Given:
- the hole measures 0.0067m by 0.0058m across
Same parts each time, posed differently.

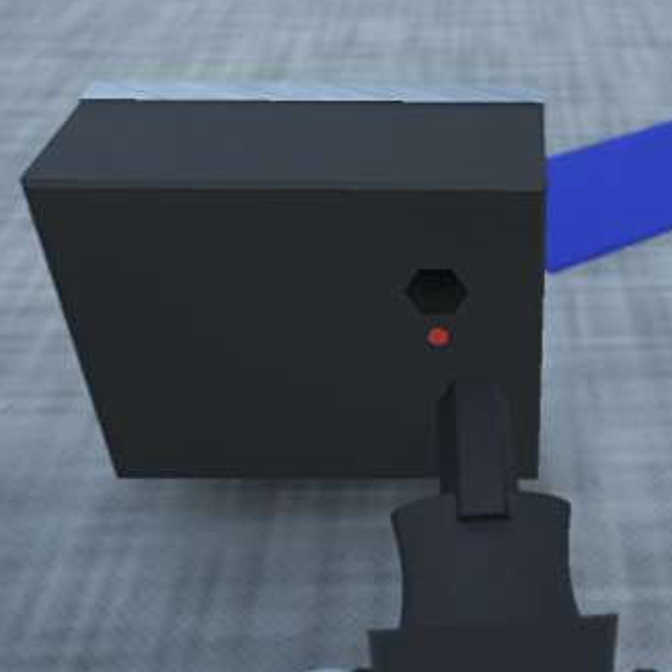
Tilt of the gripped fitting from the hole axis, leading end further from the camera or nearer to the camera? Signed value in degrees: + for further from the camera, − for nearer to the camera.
+5
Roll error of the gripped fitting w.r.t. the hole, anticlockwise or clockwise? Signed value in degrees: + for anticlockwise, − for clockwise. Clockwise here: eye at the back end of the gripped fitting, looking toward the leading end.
0
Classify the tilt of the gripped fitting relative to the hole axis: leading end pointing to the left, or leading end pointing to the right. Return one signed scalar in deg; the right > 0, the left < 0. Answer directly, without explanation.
-4
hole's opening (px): (436, 291)
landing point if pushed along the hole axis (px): (477, 293)

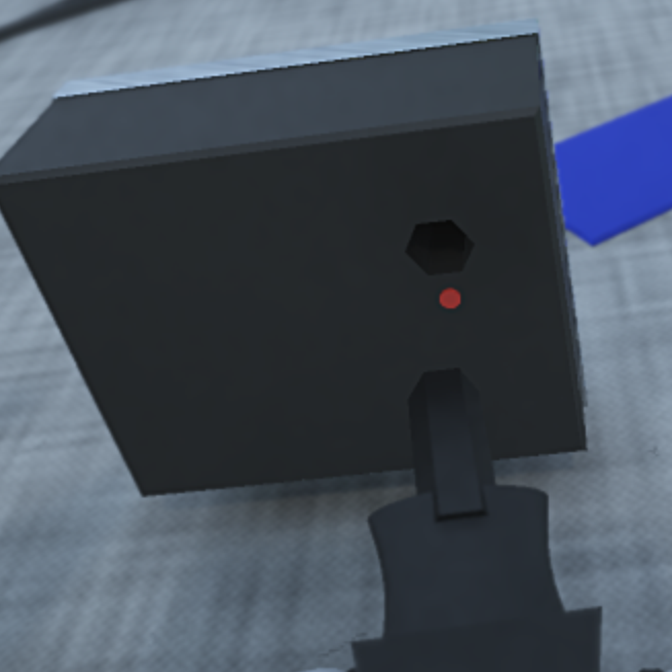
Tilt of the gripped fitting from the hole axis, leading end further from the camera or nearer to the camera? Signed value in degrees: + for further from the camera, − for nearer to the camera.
+2
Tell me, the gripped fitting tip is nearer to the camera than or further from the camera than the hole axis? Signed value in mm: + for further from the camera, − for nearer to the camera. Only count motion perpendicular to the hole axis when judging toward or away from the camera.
+8.4
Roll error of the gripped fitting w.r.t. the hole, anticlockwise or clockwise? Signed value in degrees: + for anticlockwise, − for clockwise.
-7
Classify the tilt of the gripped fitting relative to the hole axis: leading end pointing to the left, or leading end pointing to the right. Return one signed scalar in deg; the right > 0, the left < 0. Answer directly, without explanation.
-8
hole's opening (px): (439, 248)
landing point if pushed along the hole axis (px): (449, 321)

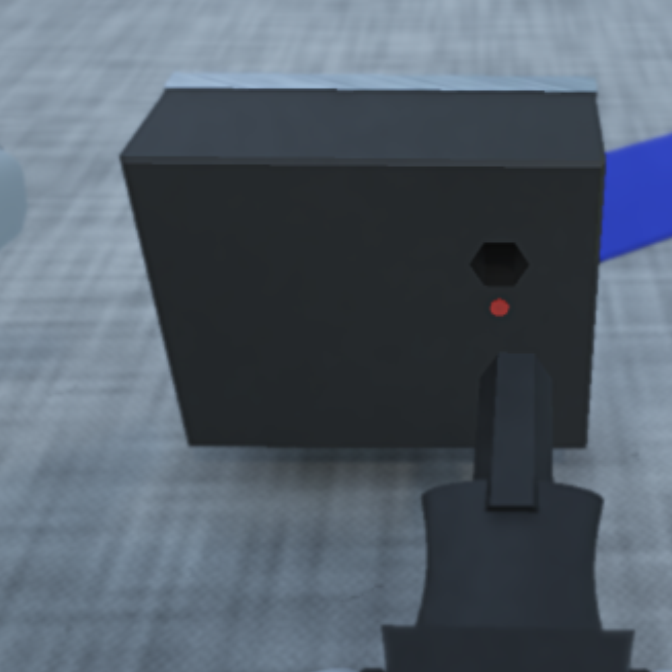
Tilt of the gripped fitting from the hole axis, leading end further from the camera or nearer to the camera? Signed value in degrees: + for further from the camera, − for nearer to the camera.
-2
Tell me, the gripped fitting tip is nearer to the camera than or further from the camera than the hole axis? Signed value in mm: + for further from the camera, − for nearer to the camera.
-3.8
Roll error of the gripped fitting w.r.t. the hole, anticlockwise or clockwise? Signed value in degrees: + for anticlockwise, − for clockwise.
0
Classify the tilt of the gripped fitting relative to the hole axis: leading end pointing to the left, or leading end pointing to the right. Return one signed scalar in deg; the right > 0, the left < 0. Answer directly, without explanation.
+1
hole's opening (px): (499, 264)
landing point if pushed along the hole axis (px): (515, 235)

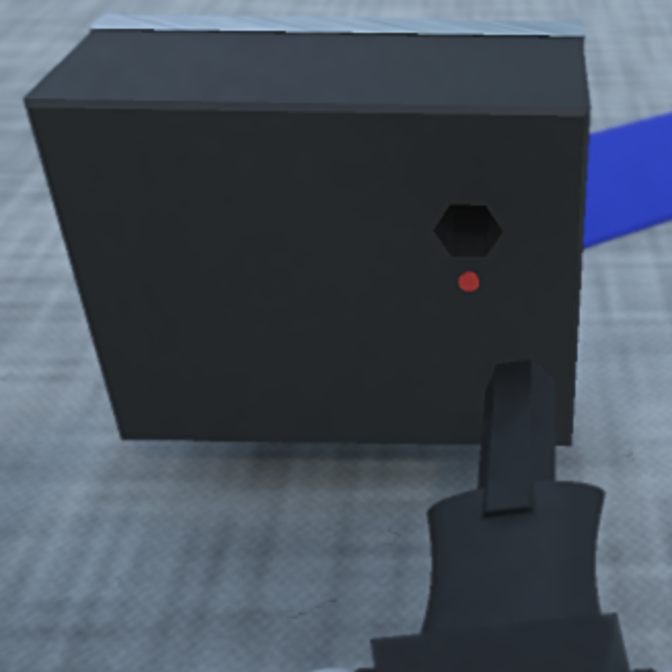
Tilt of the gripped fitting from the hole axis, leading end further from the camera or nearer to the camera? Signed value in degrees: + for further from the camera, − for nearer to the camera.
0
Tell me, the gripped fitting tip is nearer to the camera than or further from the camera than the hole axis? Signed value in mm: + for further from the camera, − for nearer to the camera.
+7.9
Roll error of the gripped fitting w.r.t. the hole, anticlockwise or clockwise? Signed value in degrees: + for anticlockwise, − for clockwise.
+12
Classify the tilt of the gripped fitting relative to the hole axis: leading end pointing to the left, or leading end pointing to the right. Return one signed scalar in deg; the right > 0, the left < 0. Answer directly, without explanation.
+1
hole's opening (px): (468, 231)
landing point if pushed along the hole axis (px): (521, 301)

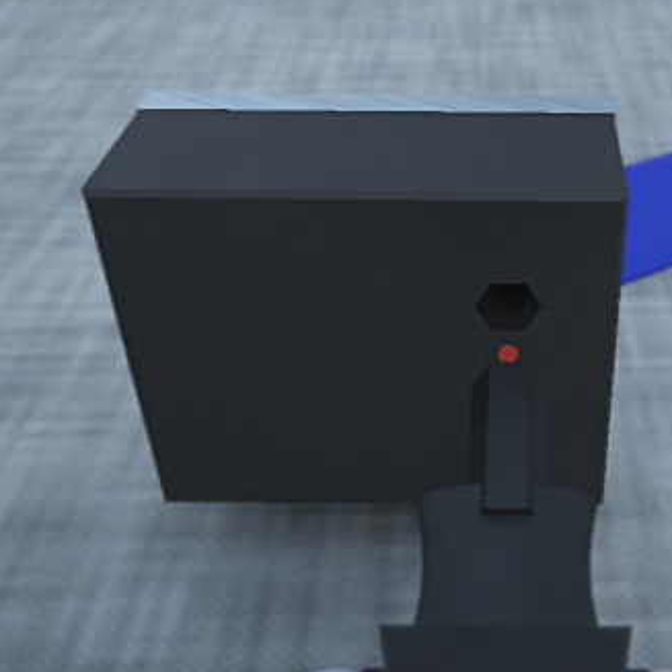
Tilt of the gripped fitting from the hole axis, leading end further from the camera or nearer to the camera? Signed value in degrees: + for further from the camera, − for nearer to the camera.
0
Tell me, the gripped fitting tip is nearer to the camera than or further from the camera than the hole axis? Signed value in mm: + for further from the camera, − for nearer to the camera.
0.0
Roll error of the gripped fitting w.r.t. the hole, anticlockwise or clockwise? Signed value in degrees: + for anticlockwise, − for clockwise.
0
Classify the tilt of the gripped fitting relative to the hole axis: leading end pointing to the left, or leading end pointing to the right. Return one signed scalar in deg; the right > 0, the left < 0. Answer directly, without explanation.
0
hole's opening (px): (508, 307)
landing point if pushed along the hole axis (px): (508, 307)

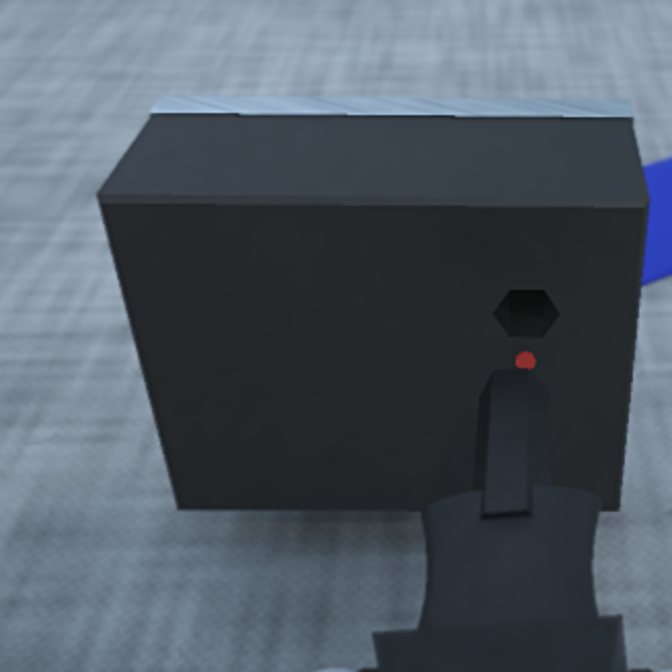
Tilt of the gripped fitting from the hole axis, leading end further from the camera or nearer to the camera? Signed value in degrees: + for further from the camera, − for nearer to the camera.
+2
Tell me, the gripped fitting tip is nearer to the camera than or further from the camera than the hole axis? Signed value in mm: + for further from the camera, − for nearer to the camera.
+1.0
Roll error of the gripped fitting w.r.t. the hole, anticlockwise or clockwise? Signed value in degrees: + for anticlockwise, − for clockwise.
+8
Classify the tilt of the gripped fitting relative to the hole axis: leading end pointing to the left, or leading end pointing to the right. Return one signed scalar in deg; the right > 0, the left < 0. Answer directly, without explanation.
+1
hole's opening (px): (526, 314)
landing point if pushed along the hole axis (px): (514, 322)
